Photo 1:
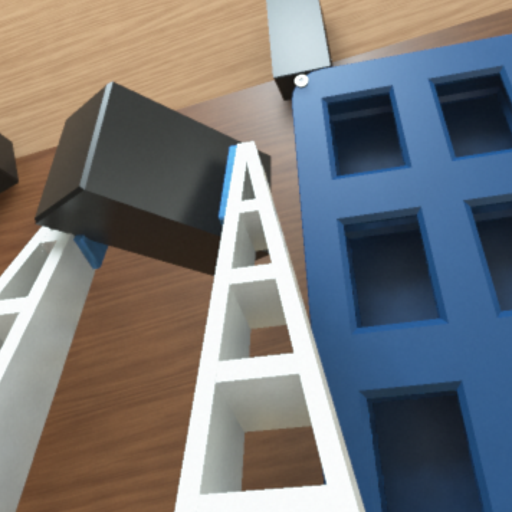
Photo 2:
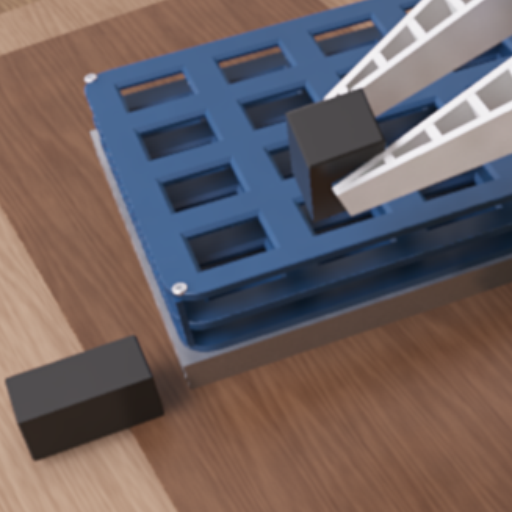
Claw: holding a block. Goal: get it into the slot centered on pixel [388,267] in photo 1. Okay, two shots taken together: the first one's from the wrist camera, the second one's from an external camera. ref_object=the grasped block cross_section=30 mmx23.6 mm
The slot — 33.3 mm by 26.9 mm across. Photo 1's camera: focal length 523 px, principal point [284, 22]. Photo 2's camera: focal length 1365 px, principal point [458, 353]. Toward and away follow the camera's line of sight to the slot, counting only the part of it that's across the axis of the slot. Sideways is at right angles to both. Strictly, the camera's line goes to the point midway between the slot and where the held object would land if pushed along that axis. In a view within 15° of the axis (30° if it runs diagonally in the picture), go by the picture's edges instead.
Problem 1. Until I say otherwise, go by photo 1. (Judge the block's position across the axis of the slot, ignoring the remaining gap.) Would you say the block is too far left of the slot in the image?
Yes

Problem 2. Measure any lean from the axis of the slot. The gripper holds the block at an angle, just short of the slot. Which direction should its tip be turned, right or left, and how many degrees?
Left, 27 degrees

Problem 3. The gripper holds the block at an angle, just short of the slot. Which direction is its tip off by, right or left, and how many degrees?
Right, 27 degrees

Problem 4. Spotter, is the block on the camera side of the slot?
No

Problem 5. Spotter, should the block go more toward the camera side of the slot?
Yes

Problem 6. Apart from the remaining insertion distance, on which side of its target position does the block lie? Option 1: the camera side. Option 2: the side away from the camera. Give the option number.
2

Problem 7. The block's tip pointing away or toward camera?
toward

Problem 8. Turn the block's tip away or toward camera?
away

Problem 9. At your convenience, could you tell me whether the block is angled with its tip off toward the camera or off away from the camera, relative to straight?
Toward
